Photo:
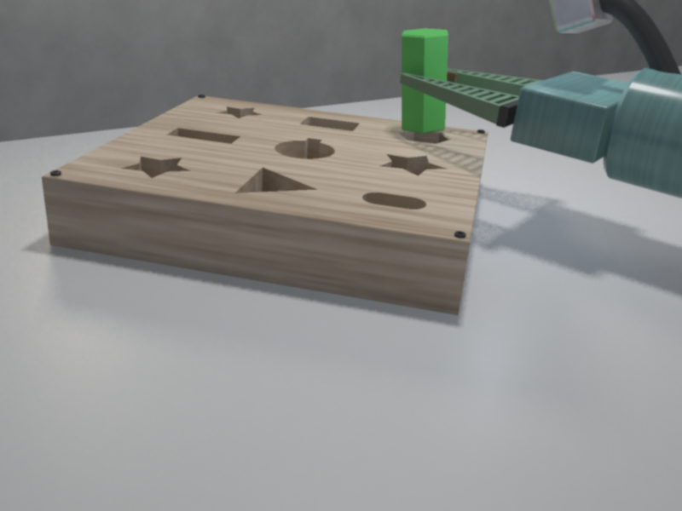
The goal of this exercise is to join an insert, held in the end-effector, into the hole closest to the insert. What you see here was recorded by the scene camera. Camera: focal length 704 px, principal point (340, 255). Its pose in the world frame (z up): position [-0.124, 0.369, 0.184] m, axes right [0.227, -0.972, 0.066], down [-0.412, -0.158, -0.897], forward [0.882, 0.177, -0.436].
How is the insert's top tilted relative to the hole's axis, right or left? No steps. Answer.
left
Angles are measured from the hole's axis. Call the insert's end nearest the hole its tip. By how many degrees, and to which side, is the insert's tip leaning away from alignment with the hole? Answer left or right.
6 degrees, right
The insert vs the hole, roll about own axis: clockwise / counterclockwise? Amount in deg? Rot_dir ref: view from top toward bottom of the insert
clockwise, 24°
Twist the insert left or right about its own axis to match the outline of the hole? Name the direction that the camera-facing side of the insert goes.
right
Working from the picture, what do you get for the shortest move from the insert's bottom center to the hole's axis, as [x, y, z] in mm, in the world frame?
[-8.0, -2.2, 0.0]
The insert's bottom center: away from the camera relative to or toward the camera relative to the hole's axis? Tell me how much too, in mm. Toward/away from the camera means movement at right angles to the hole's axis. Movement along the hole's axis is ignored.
Hard to tell from this view: probably between 6.0 mm away and 17.0 mm away. I'd look again from closer, or from another side.
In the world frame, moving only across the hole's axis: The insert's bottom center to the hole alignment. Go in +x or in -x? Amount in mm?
Unclear from this view: probably between 16.0 mm -x and 5.0 mm -x. I'd look again from closer, or from another side.
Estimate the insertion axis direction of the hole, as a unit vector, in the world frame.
[0.00, 0.00, -1.00]
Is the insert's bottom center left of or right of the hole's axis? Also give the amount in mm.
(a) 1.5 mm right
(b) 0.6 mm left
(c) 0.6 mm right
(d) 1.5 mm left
d
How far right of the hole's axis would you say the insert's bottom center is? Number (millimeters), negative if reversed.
-1.5
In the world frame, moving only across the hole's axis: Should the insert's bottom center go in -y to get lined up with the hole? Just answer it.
yes
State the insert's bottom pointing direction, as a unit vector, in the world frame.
[0.02, -0.10, -0.99]
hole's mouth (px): (424, 135)
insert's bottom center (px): (423, 127)
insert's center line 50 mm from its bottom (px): (424, 58)
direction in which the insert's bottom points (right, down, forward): [0.04, 0.90, 0.43]
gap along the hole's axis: 4.1 mm
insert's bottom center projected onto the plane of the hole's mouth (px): (422, 132)
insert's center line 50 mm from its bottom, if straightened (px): (431, 58)
